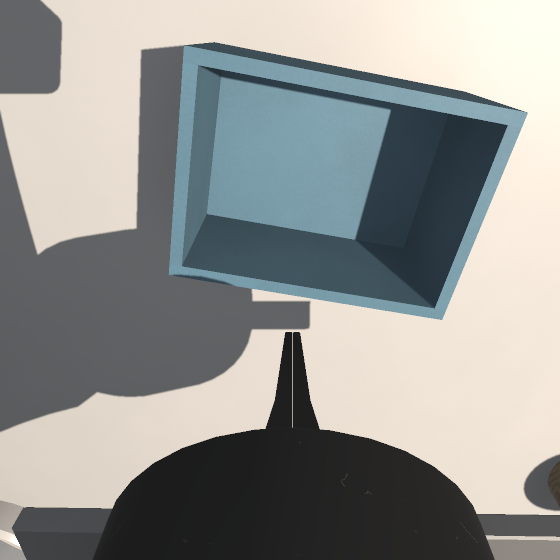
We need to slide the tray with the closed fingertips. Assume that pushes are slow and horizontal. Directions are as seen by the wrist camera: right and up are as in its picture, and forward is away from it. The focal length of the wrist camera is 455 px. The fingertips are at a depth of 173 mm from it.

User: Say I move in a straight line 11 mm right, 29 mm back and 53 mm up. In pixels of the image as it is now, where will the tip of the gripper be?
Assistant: (328, 192)

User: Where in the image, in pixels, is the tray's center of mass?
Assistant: (324, 174)

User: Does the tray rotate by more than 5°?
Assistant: No
